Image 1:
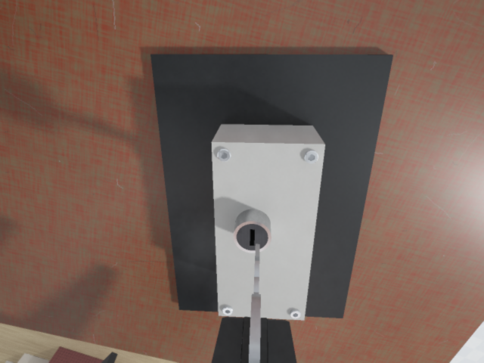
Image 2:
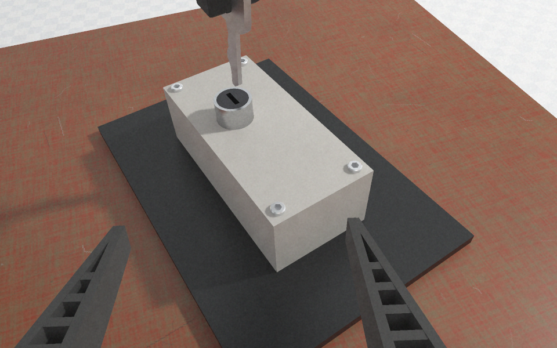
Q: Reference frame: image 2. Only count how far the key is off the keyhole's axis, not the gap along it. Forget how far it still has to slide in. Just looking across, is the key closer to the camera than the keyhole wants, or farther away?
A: farther away
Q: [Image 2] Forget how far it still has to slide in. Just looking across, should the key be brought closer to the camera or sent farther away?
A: closer
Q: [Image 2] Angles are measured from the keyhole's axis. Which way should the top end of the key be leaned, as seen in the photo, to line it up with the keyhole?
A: Left
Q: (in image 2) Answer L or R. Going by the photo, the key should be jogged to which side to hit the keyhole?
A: L
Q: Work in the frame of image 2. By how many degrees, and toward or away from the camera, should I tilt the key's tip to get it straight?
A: 6.6 degrees, toward the camera.
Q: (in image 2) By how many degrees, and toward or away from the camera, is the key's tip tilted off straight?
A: 6.6 degrees, away from the camera.
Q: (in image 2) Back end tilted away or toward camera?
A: toward
